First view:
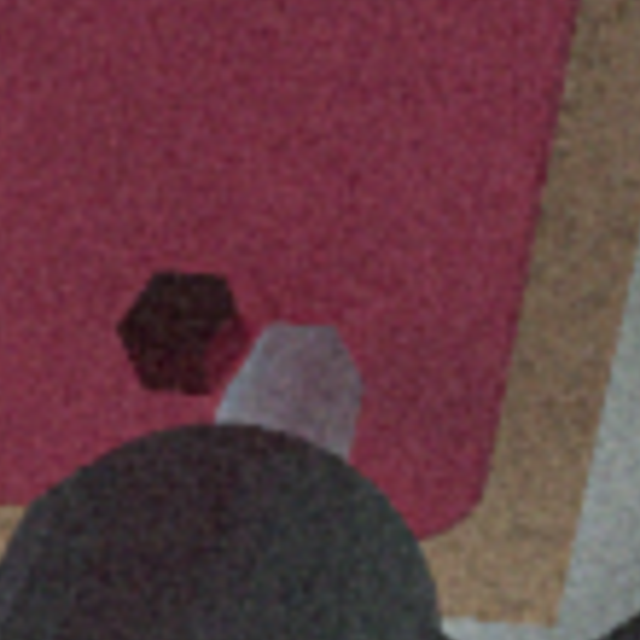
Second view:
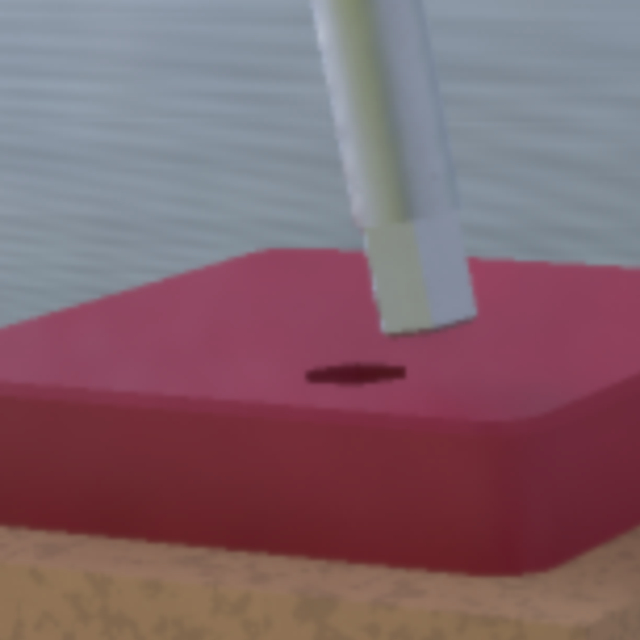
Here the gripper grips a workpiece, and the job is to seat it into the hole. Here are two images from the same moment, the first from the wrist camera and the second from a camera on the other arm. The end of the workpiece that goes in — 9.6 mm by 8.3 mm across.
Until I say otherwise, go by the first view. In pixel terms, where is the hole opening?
(183, 333)

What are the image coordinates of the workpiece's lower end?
(299, 380)

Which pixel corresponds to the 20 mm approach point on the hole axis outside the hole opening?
(195, 416)

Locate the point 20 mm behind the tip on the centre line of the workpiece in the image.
(273, 467)

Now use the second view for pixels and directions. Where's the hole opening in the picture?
(355, 374)

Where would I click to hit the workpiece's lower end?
(429, 328)

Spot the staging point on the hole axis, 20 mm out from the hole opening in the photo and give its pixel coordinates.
(346, 152)

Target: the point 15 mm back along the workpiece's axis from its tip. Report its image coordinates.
(397, 160)

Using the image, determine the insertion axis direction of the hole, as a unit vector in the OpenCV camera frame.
[0.03, 0.97, 0.23]

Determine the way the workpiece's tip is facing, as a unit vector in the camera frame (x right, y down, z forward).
[0.18, 0.97, 0.16]

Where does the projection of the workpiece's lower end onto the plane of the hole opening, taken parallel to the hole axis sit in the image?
(431, 383)

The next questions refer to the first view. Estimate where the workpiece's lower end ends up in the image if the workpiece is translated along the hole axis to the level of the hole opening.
(294, 361)

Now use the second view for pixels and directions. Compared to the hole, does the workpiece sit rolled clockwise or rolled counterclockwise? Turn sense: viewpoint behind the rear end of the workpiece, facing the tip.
Counterclockwise

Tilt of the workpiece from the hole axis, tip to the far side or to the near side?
Near side

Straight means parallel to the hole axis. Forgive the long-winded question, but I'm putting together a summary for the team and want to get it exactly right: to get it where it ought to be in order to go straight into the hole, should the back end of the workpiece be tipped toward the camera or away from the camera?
Toward

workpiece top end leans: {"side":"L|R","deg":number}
{"side":"L","deg":8.6}

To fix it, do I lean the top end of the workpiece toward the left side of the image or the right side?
Right side

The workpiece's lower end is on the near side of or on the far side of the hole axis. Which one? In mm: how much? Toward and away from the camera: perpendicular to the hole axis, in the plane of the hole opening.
5.5 mm to the near side
